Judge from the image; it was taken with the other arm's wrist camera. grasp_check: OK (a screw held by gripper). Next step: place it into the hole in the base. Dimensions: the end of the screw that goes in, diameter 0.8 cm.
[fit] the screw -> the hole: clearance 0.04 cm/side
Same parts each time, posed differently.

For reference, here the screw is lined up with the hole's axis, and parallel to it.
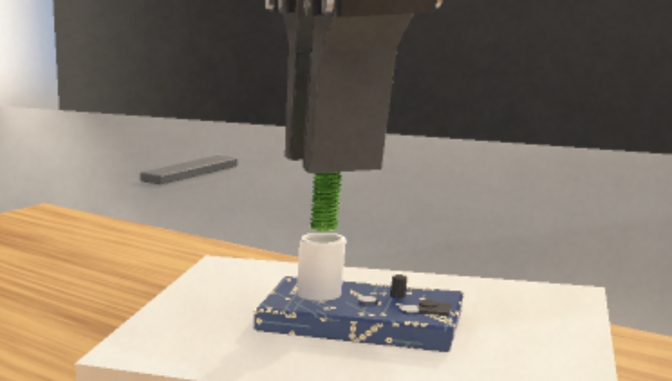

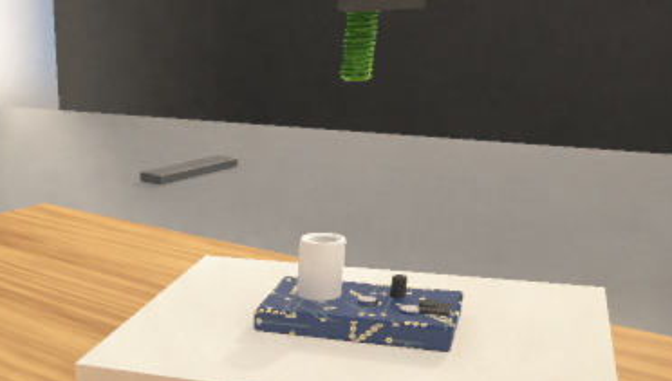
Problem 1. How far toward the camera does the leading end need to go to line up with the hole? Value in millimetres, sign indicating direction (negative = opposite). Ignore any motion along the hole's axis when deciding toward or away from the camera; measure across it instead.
-1.9
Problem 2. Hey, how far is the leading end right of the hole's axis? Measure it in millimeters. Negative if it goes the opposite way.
5.2
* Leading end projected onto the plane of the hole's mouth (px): (341, 240)

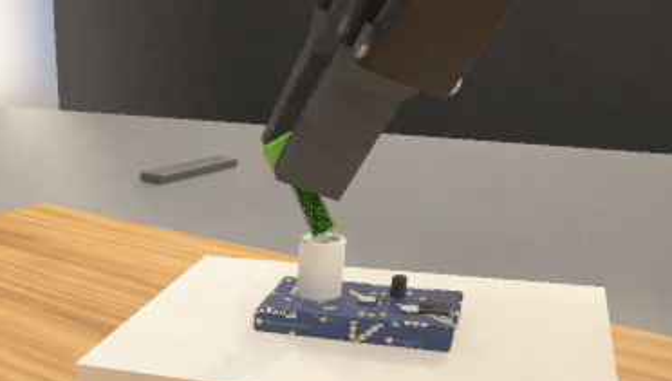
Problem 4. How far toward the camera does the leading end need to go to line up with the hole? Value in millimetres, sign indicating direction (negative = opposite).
-1.7
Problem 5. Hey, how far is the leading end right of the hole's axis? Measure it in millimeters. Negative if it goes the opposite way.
0.5
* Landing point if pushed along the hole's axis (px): (324, 239)

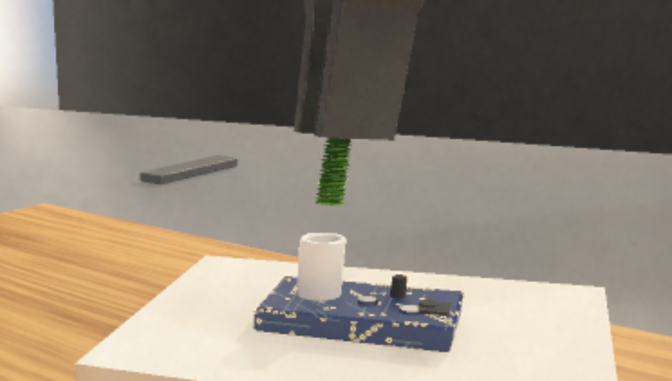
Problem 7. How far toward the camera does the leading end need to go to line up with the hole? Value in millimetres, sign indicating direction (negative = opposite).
-4.4
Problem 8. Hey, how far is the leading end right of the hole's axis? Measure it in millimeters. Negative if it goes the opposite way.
1.1
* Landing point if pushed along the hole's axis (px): (326, 242)

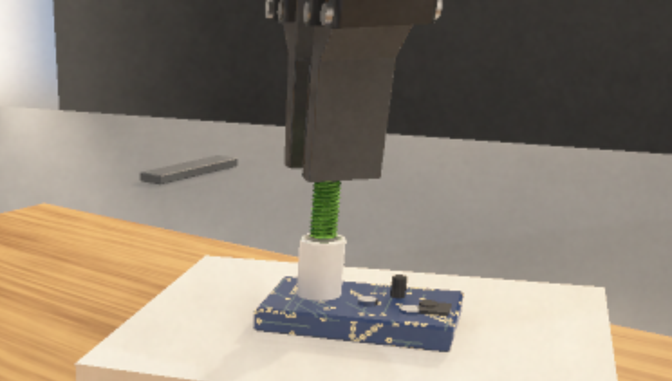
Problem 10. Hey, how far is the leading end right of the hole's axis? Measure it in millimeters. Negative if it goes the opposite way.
0.0
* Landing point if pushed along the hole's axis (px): (322, 237)

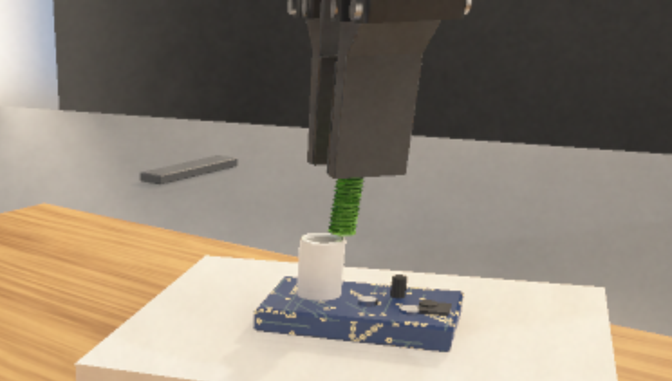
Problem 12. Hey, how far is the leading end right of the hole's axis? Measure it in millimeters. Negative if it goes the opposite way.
5.1
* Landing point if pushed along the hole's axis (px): (341, 237)

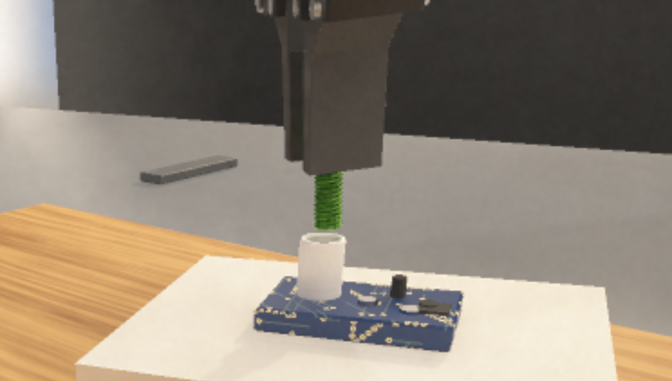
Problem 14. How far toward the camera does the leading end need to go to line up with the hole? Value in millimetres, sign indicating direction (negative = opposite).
1.1
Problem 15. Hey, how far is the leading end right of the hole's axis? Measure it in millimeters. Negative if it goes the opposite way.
1.2
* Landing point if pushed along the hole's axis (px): (327, 237)

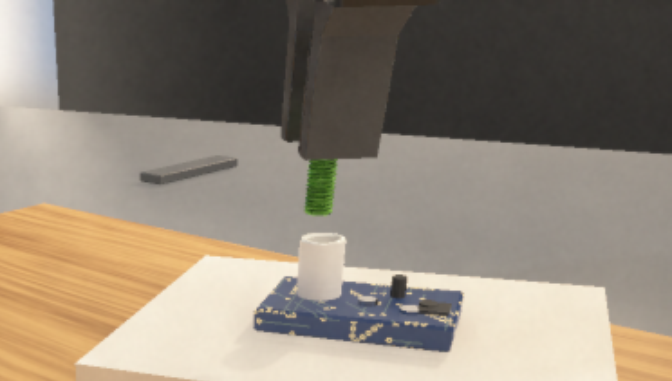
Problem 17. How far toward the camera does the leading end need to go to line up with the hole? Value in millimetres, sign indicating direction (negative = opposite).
-0.5
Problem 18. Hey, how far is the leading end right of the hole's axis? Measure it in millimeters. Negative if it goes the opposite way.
-1.8
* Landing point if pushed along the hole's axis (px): (316, 238)
